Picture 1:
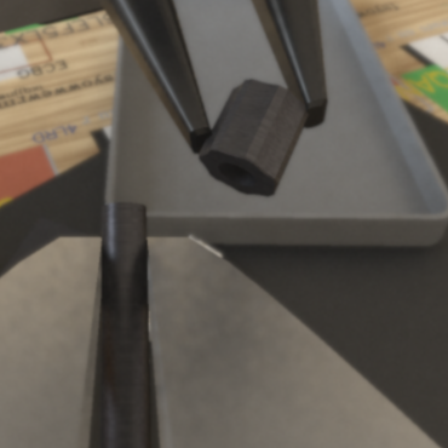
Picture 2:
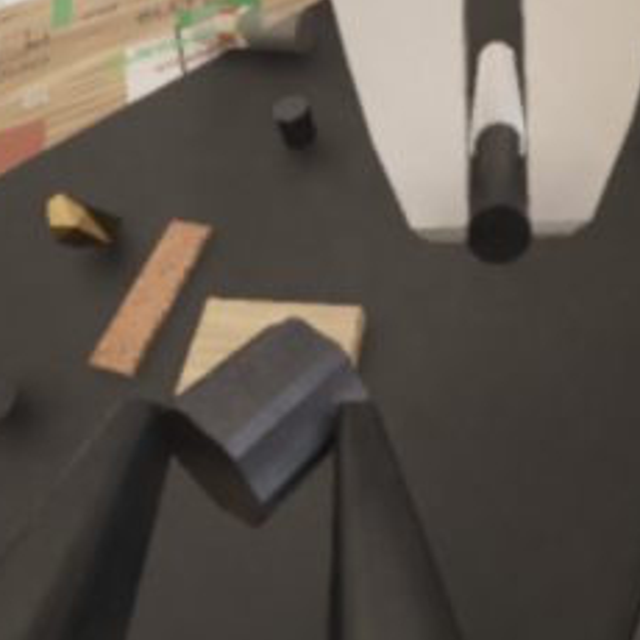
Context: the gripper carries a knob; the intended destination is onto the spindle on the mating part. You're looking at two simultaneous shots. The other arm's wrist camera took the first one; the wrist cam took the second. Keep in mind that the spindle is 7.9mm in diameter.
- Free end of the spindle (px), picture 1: (124, 207)
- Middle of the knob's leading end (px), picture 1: (236, 174)
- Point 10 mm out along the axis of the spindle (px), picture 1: (123, 153)
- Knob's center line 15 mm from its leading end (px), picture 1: (264, 115)
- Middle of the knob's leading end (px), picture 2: (317, 371)
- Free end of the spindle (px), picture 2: (498, 235)
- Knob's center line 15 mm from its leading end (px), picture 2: (229, 450)
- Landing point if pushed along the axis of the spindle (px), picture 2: (334, 329)
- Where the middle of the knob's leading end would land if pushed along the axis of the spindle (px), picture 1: (240, 222)
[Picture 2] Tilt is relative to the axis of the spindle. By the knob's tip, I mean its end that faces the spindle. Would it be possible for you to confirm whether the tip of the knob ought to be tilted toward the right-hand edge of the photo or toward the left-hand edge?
It ought to be tilted toward the left-hand edge.
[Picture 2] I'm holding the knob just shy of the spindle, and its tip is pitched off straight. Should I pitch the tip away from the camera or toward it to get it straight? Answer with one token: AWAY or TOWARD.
AWAY
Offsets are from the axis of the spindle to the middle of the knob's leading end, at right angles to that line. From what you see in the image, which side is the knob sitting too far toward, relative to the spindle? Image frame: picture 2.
The left
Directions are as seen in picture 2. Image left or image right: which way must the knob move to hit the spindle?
Image right
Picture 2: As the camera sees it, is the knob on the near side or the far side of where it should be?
the far side
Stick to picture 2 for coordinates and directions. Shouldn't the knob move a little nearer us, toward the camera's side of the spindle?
Yes
